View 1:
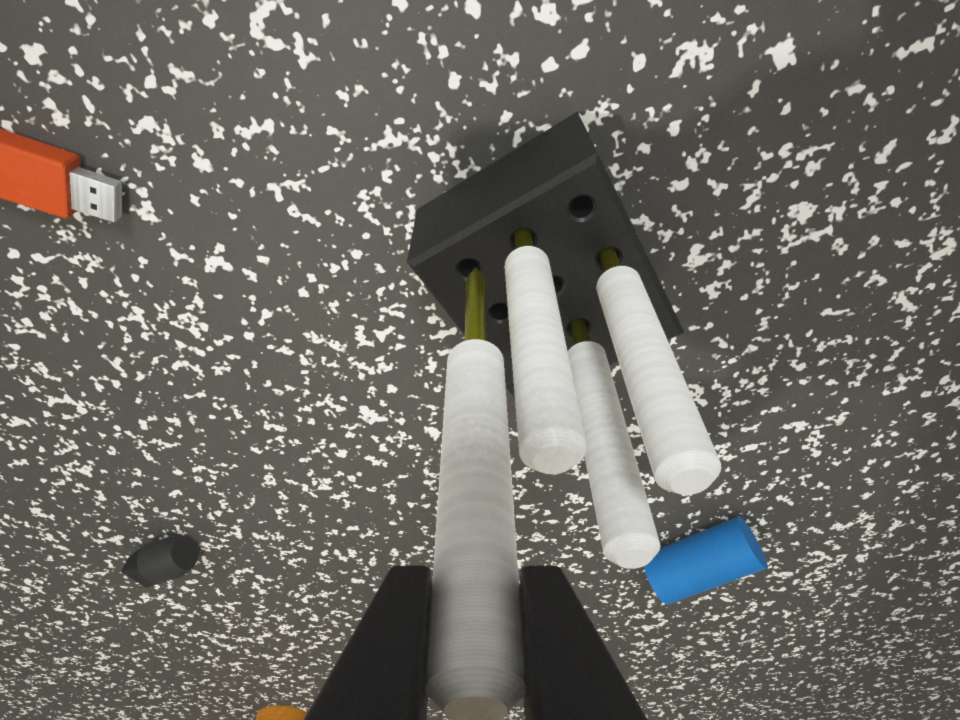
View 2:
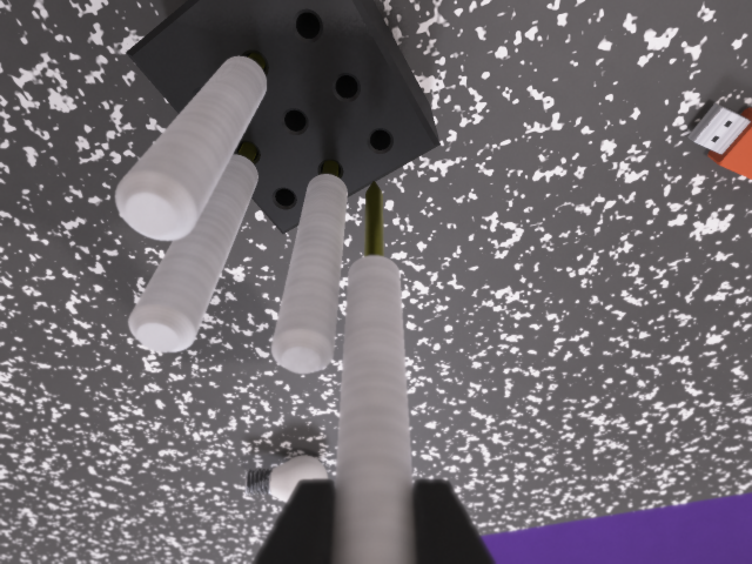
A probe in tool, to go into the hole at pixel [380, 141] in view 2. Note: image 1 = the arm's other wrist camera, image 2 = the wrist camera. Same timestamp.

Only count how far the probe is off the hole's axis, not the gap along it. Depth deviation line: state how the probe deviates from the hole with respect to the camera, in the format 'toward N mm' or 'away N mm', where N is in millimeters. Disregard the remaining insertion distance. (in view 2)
away 6.5 mm
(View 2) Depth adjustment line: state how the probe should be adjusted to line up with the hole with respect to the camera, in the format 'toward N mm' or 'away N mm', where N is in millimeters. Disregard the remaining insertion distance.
toward 6.5 mm
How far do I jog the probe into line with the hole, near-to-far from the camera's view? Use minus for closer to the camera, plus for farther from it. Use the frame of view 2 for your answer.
-6.5 mm
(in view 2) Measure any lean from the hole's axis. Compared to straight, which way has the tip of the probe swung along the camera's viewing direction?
Toward the camera
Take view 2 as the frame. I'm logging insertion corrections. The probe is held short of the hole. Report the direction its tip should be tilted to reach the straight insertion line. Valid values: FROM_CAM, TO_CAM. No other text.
FROM_CAM
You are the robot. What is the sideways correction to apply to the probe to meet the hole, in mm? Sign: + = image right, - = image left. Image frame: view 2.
+1.8 mm
